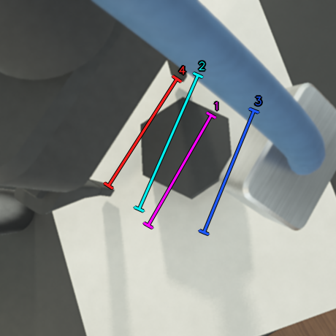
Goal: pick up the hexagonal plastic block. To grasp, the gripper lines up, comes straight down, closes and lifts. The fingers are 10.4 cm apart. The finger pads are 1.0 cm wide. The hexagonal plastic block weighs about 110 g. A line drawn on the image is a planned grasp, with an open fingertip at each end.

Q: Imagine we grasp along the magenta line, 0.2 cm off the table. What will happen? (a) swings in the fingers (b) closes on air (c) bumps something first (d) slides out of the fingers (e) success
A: e
